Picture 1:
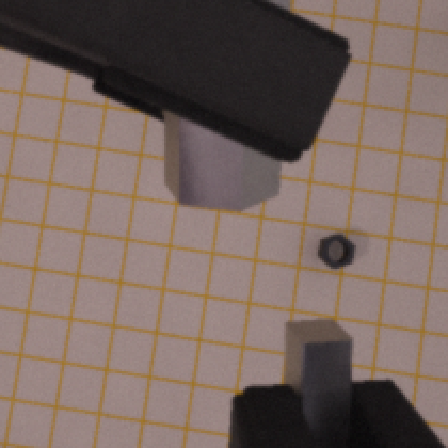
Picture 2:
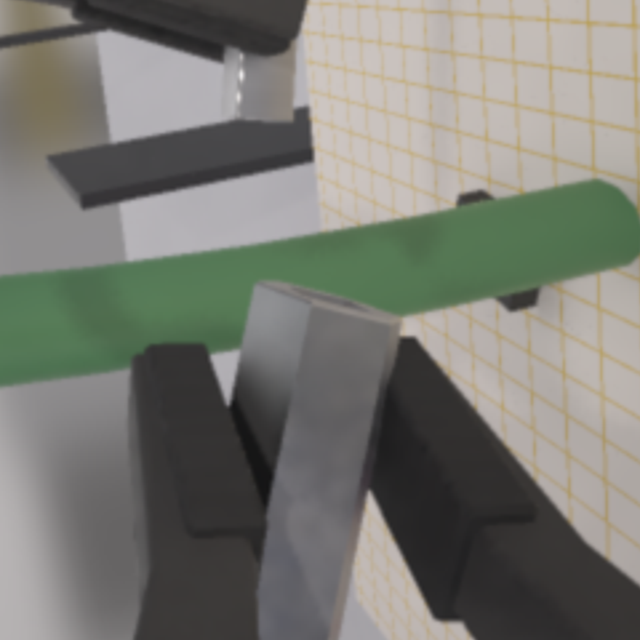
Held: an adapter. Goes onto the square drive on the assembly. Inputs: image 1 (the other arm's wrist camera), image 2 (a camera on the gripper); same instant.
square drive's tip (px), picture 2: [255, 119]
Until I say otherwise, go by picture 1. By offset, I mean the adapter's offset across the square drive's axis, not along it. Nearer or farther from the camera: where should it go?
nearer
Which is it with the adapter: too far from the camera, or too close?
Too far from the camera, 1 mm.
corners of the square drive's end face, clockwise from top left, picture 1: [284, 321], [332, 318], [354, 339], [302, 343]
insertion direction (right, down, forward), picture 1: [0.03, 0.98, 0.18]
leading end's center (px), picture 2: [329, 299]
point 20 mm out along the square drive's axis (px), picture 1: [322, 169]
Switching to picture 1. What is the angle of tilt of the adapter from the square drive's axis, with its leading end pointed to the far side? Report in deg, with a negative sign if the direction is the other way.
9
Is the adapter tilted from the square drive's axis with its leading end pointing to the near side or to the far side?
far side
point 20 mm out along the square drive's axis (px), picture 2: [244, 302]
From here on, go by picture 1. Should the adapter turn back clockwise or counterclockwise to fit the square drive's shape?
clockwise
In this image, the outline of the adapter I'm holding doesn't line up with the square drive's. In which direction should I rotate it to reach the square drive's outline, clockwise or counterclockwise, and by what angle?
Clockwise, 5°.
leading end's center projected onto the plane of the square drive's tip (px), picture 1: [220, 321]
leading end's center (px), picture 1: [220, 190]
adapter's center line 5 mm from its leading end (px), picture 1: [221, 152]
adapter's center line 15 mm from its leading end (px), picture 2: [296, 457]
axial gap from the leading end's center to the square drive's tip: 17 mm
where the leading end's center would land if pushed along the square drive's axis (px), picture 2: [338, 121]
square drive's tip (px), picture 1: [318, 330]
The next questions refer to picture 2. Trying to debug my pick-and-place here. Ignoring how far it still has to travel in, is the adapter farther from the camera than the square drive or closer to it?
Closer
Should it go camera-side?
No.
